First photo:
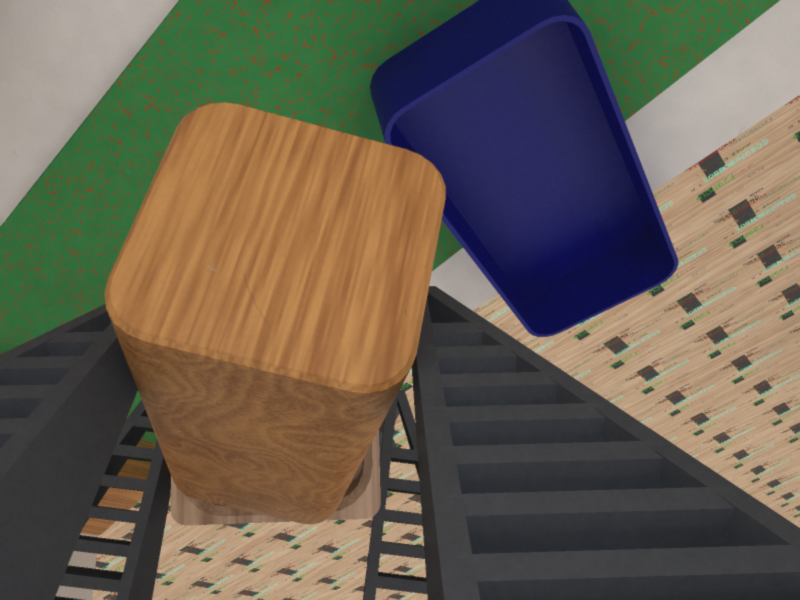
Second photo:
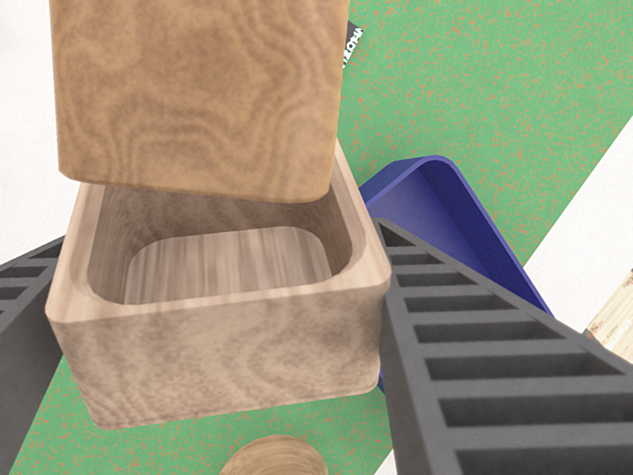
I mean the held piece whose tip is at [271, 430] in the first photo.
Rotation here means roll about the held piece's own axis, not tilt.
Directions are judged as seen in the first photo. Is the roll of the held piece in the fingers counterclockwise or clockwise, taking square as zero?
clockwise
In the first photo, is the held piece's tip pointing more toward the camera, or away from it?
away
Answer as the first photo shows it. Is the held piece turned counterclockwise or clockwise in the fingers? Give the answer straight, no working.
clockwise
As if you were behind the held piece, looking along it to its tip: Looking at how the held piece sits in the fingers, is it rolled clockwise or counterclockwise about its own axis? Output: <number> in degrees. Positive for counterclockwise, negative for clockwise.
-12
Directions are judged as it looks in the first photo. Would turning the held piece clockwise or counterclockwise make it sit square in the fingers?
counterclockwise
